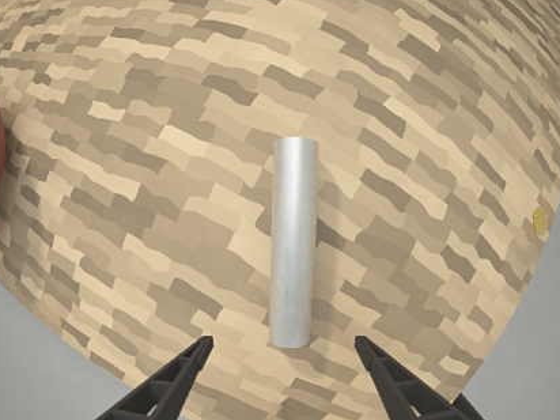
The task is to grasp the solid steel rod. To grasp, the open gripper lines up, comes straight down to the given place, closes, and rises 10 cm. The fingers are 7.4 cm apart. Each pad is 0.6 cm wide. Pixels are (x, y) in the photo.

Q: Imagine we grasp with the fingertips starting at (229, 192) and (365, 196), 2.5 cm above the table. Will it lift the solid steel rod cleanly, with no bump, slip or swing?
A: No.
